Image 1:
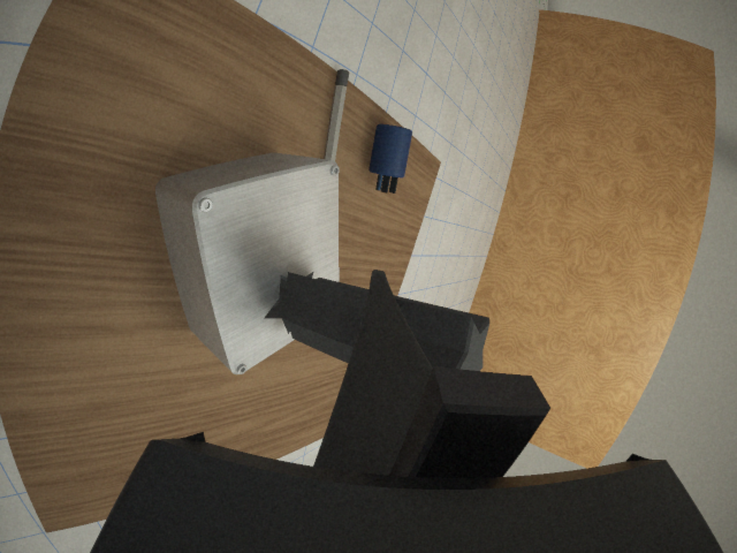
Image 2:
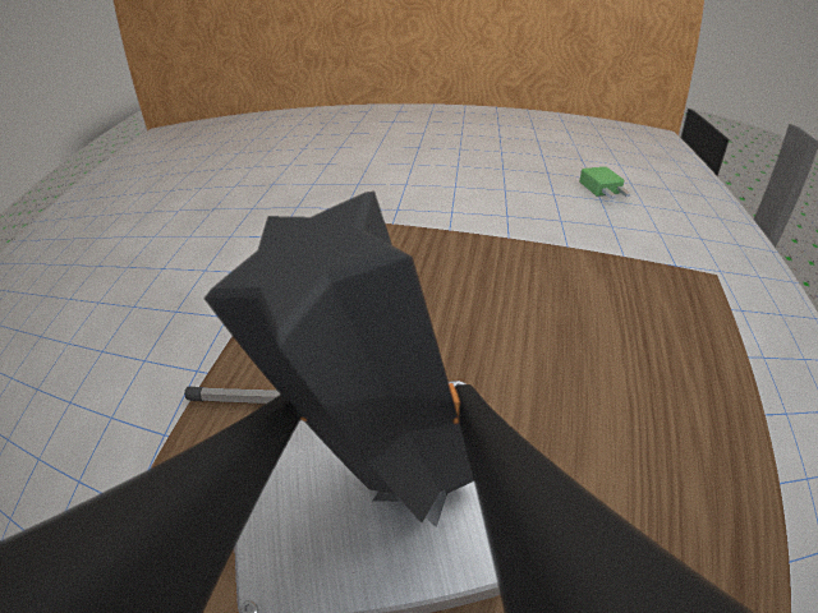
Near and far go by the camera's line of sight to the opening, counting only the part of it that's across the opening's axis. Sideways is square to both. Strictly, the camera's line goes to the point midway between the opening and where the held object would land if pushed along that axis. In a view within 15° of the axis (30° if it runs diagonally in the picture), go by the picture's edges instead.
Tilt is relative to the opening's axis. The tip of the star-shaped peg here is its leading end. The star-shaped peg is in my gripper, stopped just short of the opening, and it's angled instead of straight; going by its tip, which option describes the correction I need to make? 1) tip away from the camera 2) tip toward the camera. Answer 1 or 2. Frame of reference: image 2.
2

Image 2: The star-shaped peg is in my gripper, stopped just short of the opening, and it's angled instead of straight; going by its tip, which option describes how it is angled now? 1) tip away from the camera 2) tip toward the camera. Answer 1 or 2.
1

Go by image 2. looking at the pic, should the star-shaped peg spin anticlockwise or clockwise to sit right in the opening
anticlockwise

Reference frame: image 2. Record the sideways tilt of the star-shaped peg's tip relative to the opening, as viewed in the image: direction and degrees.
Right, 11°

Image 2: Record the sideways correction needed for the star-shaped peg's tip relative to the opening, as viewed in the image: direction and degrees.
Left, 11°
